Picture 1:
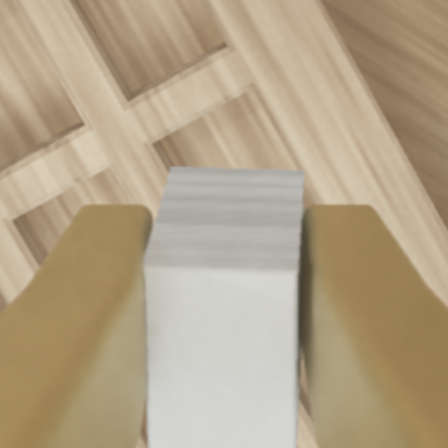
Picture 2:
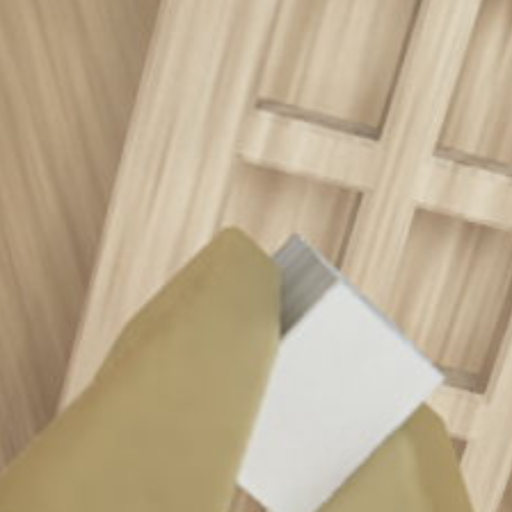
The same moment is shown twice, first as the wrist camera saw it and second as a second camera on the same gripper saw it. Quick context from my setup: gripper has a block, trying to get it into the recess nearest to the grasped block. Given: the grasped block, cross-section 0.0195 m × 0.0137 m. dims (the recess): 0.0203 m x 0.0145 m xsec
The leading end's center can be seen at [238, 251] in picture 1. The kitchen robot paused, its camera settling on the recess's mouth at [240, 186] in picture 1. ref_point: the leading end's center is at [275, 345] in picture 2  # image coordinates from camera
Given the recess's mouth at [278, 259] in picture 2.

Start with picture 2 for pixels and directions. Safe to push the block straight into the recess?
Not yet. Swing the block's rear end 10.5° to the left and 5.8° away from the viewer, pivoting on its leading end. Roll it 29.2° anticlockwise, as seen from its rear end. Then push it straight in.
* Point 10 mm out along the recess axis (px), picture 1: [240, 207]
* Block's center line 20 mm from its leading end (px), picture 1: [221, 357]
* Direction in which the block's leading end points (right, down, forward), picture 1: [0.08, -0.32, 0.94]
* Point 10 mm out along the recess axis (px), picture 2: [277, 288]
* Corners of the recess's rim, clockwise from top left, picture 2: [239, 161], [364, 194], [315, 354], [194, 323]
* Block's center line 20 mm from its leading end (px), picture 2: [314, 404]
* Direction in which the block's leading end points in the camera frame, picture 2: [-0.18, -0.25, 0.95]
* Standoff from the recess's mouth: 27.6 mm
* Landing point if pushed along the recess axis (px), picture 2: [279, 260]
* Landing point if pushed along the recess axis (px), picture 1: [239, 186]

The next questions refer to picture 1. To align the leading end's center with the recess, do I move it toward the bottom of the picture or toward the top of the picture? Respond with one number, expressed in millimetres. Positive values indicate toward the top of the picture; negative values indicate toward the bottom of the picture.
0.1
